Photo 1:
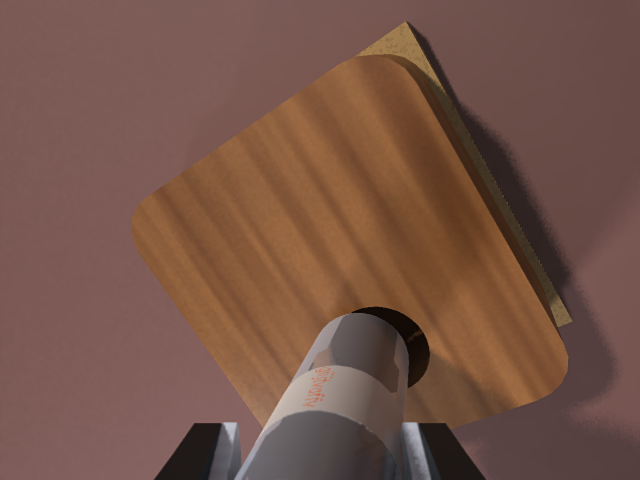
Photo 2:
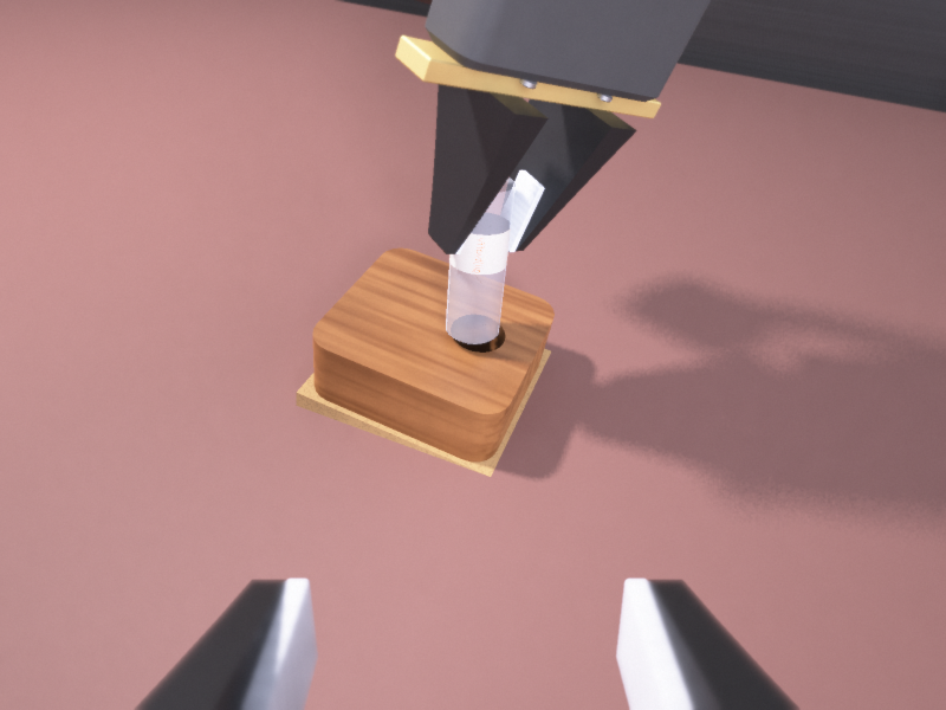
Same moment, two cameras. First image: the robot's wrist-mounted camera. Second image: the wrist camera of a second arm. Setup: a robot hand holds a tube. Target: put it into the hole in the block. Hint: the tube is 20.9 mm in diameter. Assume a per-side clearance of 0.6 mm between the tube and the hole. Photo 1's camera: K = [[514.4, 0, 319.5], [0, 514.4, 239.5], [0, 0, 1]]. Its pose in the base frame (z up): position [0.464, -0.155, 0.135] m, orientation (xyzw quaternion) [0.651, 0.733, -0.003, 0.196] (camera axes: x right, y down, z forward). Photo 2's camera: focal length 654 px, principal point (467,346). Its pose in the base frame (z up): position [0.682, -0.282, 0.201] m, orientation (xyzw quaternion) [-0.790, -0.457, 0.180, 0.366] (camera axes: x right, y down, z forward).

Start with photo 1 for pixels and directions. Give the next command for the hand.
Swing the tube's back end 11.3° away from the camera, pivoting on its tip. Move the tube 3.6 mm right and 1.1 mm towards the camera. Then push it straight in.
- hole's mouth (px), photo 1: (379,351)
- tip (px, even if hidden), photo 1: (360,357)
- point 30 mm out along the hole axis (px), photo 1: (355,445)
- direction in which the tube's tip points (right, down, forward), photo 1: [0.19, -0.15, 0.97]
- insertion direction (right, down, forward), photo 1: [0.24, -0.33, 0.91]
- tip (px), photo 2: (472,330)
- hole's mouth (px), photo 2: (478,332)
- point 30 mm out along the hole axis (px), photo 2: (490,273)
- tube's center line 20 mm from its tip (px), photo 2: (476,285)
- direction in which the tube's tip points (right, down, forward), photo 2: [-0.07, 0.83, 0.55]
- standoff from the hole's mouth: 2.9 mm
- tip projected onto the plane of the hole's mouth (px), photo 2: (471,336)
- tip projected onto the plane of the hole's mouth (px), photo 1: (362,350)

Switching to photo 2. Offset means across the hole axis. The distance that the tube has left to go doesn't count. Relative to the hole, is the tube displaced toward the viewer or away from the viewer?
Toward the viewer

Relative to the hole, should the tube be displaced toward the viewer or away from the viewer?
Away from the viewer
